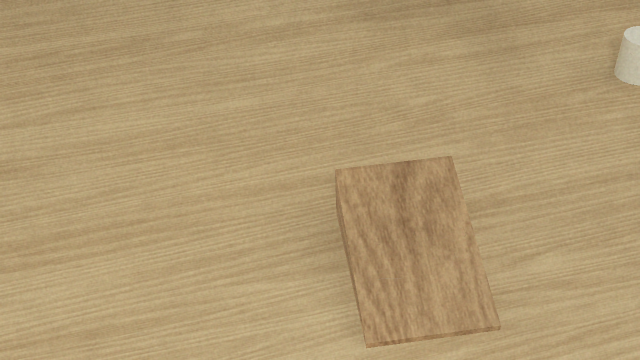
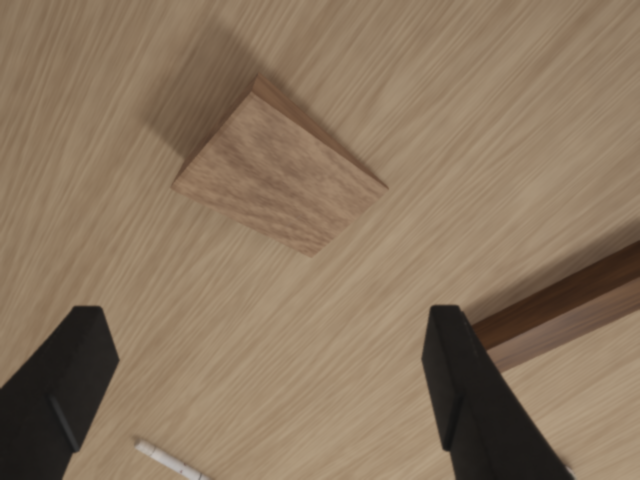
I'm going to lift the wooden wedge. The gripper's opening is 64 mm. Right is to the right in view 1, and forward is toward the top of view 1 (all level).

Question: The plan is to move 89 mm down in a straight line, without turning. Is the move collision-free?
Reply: Yes
